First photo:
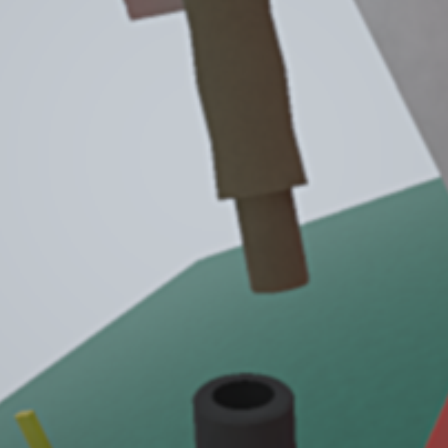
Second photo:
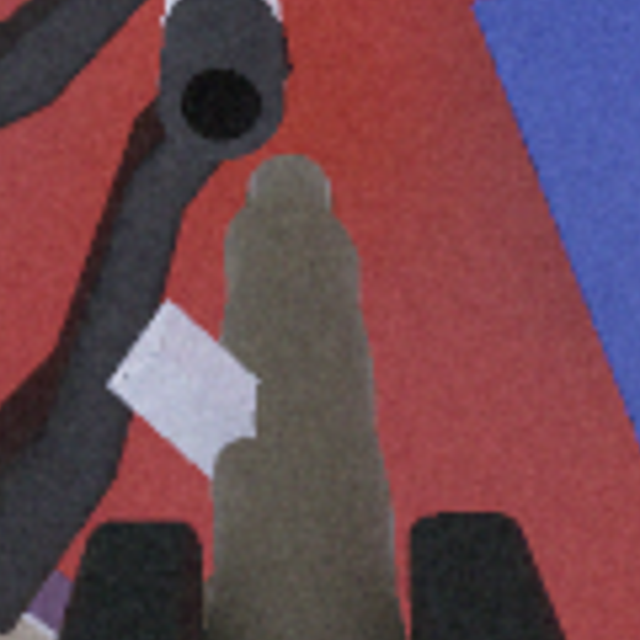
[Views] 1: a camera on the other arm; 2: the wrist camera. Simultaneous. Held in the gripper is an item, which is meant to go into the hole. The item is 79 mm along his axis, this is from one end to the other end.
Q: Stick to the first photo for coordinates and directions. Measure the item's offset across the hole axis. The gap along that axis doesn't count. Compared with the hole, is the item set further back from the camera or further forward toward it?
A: Further back
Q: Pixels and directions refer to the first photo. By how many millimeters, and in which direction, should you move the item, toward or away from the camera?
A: 3 mm toward the camera
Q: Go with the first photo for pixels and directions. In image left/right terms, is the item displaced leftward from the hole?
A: No
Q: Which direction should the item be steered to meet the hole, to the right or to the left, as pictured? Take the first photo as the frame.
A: It should be steered to the left.
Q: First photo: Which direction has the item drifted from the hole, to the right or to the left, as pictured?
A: It has drifted to the right.
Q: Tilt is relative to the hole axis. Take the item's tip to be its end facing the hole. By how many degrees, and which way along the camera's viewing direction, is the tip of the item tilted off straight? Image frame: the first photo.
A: 7° toward the camera
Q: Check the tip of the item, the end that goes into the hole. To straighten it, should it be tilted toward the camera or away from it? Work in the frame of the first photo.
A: Away from it
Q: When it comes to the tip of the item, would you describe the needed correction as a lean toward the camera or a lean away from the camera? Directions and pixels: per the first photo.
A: Away
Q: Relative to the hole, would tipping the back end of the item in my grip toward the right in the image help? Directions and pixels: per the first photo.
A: Yes
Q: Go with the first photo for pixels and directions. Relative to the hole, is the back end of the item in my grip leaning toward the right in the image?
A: No
